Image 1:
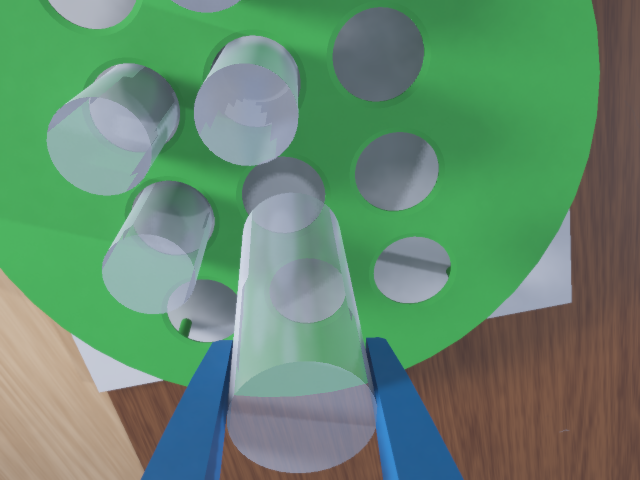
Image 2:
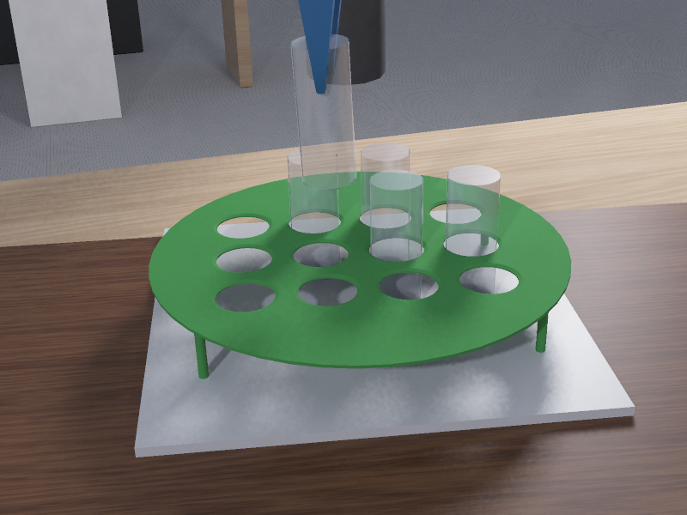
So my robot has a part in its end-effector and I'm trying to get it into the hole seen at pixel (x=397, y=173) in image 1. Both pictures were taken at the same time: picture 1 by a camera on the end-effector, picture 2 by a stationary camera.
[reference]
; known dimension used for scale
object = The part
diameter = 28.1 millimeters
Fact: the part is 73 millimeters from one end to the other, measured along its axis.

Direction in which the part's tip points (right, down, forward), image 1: [-0.07, -0.48, 0.88]
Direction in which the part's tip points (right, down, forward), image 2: [0.06, 0.87, 0.48]
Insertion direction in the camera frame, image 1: [-0.04, -0.45, 0.89]

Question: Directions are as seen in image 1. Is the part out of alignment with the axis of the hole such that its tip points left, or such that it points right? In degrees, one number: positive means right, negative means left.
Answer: -1

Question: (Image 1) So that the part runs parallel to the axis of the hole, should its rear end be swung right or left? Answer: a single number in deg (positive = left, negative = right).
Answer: 1
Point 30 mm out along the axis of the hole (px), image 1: [411, 207]
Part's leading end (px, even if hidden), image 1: [291, 235]
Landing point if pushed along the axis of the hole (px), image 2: [332, 255]
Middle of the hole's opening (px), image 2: [327, 289]
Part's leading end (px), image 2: [329, 179]
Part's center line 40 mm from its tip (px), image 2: [324, 106]
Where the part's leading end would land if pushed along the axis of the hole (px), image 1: [292, 180]
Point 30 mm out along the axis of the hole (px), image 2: [325, 236]

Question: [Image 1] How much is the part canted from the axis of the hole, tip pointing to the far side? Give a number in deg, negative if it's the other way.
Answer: -2

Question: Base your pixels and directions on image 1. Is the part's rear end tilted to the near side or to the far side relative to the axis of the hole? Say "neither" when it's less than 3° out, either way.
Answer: neither

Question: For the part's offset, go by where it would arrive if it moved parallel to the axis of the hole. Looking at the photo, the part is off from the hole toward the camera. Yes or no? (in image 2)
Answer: No

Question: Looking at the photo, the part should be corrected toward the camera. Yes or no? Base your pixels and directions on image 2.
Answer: Yes

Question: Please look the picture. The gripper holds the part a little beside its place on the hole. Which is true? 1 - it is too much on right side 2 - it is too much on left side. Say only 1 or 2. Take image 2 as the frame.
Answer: 1

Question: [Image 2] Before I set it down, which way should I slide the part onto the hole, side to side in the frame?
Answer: Left
